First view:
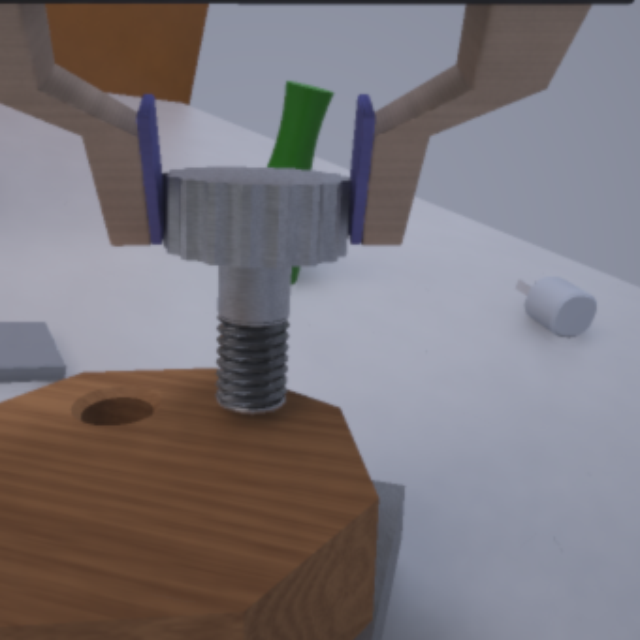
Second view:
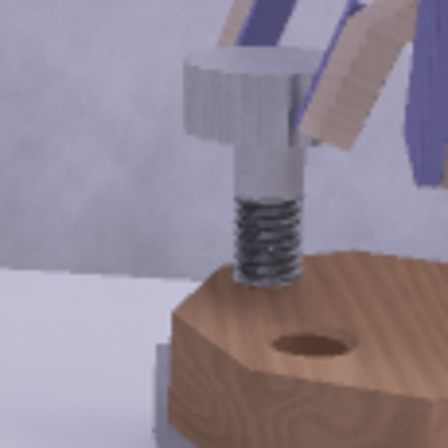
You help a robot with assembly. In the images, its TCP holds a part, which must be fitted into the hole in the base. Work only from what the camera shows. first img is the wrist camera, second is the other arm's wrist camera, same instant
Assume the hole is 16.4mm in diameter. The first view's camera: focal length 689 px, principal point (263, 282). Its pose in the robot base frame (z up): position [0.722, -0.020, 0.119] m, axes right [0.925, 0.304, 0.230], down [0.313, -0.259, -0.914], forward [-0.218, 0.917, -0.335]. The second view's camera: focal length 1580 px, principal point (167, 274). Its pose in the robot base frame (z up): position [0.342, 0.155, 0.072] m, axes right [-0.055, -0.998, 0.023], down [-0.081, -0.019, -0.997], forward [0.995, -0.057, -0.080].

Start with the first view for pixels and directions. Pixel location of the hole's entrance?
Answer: (117, 404)

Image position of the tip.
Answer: (251, 400)

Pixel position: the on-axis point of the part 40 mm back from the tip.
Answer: (256, 222)

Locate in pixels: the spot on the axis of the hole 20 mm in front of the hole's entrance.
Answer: (111, 322)

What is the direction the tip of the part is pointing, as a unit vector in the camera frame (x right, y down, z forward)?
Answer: [-0.03, 0.97, 0.25]

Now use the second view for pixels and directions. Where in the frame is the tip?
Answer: (267, 278)

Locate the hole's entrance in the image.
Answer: (310, 339)

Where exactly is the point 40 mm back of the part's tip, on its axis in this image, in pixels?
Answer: (270, 104)

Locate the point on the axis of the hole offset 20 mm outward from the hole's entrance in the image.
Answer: (316, 248)

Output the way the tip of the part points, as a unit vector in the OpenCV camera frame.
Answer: [0.00, 0.95, 0.30]

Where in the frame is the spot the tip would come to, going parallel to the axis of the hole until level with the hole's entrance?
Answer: (266, 290)

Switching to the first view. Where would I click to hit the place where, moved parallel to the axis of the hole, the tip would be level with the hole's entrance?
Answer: (251, 412)

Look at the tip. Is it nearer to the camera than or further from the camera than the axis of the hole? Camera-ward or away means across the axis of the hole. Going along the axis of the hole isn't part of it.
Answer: Nearer

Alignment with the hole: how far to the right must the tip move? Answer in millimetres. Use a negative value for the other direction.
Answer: -30

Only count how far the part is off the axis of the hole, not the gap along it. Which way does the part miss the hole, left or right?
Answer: right

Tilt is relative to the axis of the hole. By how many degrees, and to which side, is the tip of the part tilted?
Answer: 2° to the left

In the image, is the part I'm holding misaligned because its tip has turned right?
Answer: No

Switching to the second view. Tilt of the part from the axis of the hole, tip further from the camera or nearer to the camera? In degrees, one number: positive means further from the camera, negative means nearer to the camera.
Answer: -1
